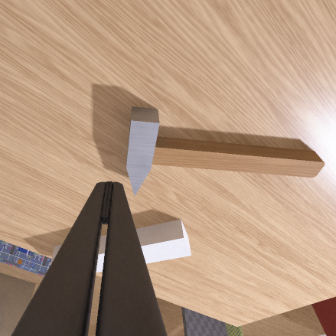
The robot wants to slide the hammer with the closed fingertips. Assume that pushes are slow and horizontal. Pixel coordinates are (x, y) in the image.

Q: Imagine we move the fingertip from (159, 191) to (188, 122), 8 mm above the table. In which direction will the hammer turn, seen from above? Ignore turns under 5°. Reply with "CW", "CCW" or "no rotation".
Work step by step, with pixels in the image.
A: In the image, it goes mostly up.
The center of mass is at (151, 149).
The push's line passes right of the center of mass.
Pushing up, right of the center of mass, turns it counterclockwise.
Answer: CCW
